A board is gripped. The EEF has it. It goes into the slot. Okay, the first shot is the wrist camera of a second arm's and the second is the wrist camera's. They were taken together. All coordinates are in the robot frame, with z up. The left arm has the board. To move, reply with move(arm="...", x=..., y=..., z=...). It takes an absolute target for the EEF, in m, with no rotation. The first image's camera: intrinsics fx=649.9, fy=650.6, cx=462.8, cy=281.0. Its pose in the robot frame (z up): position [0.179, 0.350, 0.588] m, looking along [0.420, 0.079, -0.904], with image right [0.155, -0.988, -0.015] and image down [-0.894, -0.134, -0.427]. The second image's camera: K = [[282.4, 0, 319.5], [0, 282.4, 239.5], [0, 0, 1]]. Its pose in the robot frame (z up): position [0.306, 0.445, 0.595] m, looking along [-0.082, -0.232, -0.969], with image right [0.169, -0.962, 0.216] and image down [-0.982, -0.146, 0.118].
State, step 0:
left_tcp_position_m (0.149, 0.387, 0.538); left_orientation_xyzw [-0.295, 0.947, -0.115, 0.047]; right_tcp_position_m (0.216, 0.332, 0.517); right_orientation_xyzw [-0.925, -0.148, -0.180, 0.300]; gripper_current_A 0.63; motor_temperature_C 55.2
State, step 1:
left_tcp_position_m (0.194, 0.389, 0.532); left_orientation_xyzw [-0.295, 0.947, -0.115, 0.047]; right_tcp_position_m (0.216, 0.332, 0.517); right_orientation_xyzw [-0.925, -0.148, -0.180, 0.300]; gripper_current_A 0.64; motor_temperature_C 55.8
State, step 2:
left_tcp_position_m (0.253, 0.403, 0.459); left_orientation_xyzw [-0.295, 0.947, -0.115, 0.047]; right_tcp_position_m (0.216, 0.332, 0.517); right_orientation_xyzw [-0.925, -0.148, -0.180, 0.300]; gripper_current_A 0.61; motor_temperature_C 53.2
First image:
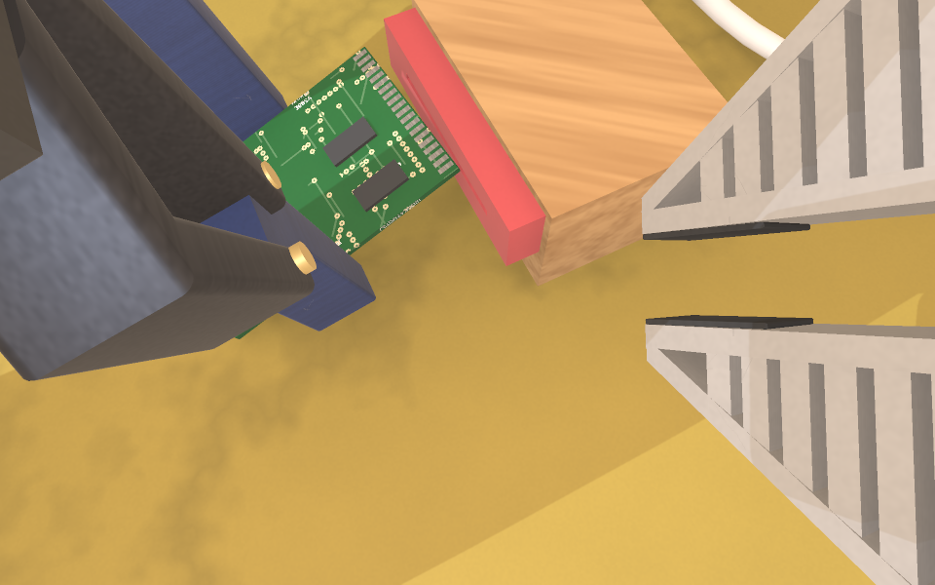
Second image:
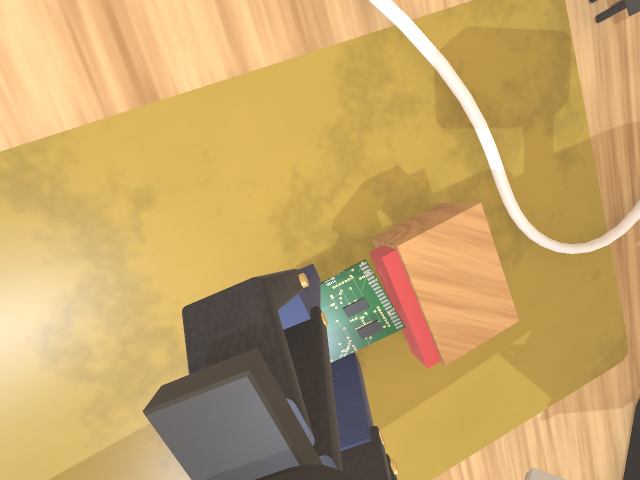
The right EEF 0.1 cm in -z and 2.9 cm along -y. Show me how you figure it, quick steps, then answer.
Now at (0.216, 0.332, 0.517)
Move by (0.000, -0.029, -0.001)
x: 0.216 + 0.000 = 0.216
y: 0.332 - 0.029 = 0.303
z: 0.517 - 0.001 = 0.516
Answer: move(arm="right", x=0.216, y=0.303, z=0.516)
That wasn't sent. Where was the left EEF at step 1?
(0.194, 0.389, 0.532)
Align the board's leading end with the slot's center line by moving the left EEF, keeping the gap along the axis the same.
move(arm="left", x=0.243, y=0.396, z=0.459)
